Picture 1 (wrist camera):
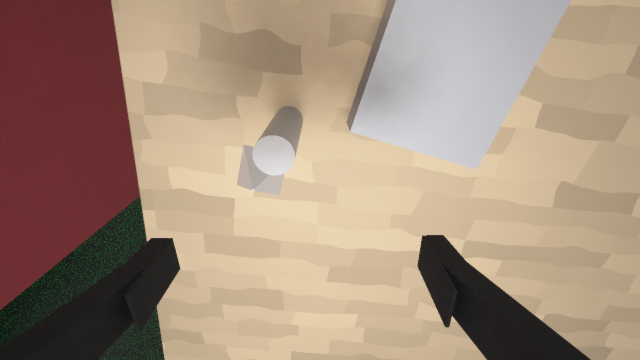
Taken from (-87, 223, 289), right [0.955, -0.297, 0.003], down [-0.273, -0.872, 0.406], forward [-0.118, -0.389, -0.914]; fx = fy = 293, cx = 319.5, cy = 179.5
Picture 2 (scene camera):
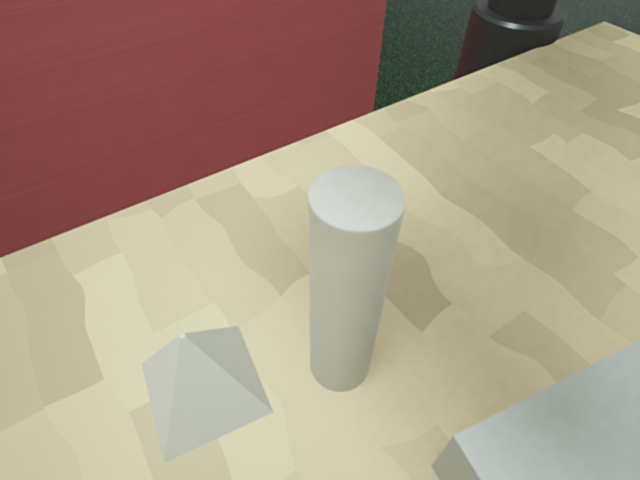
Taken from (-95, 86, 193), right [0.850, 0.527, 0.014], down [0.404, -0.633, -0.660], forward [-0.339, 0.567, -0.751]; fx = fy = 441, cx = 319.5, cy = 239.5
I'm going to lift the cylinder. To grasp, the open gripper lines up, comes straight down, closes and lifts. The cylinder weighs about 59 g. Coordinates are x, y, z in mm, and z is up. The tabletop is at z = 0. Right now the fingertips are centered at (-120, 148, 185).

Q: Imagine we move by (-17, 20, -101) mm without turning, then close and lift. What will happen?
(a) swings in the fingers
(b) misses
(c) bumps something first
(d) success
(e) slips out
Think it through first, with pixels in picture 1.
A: Open fingertips: (203, 151) and (348, 149)
Their height above the table: 84 mm
Way in: clear.
The fingers overlap it by 23 mm from their tips.
Width at the pads: 27 mm
Once gripped, the pads press on it head-on.
Weight: about 59 g
Center of mass: (282, 134), 4 mm horizontally from the middle of where it's gripped
The pads can hold that.
Answer: d

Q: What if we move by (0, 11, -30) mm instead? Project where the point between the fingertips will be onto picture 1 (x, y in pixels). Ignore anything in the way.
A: (295, 199)

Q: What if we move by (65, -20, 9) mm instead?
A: (462, 264)

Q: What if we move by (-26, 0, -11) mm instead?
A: (249, 250)

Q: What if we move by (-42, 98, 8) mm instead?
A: (59, 50)
